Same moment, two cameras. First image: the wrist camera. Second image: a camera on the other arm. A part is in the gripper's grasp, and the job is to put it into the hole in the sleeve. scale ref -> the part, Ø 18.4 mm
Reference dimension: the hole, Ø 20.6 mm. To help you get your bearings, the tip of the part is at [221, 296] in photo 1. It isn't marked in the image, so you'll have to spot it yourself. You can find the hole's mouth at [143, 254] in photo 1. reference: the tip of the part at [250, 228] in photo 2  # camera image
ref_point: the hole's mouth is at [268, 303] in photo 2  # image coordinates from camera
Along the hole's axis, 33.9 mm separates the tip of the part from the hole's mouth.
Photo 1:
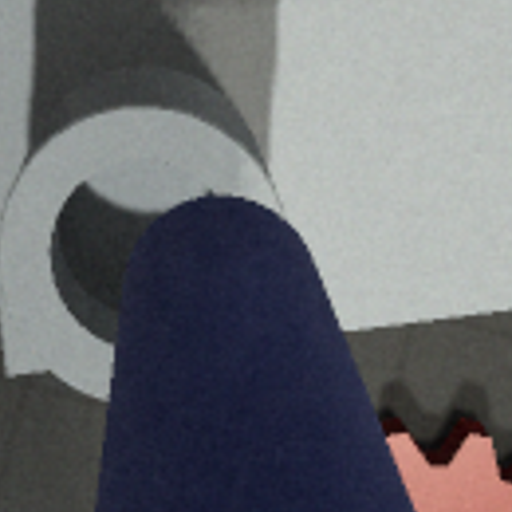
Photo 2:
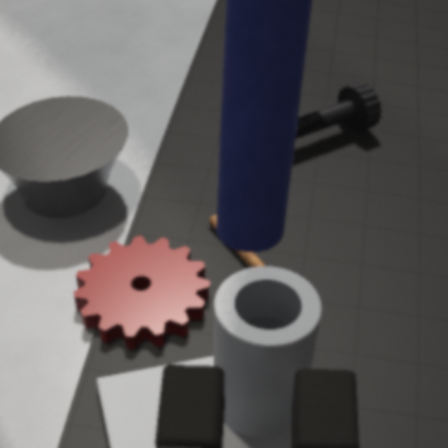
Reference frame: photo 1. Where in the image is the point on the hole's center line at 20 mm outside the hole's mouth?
[142, 291]
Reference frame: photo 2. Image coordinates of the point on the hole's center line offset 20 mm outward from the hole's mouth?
[272, 257]
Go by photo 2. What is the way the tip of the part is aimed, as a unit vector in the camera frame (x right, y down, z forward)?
[-0.08, 0.57, 0.82]
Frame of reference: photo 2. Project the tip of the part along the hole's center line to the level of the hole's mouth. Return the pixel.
[244, 311]
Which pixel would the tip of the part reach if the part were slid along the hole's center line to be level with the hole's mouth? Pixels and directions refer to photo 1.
[210, 233]
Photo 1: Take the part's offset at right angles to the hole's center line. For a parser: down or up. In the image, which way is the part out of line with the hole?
up
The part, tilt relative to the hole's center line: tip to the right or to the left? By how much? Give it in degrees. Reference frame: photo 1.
0°
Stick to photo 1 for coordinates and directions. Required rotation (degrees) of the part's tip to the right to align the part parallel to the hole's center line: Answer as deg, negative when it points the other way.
0
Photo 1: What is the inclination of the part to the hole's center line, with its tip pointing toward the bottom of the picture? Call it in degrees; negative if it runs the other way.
0
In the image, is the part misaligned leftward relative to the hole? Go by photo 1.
No
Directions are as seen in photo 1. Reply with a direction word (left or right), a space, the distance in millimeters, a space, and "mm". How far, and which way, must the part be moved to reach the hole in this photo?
left 7.4 mm
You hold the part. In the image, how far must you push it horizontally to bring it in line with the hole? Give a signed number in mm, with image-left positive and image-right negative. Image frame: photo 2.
-6.8 mm
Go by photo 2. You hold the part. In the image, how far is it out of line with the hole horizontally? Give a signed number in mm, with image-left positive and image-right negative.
+6.8 mm
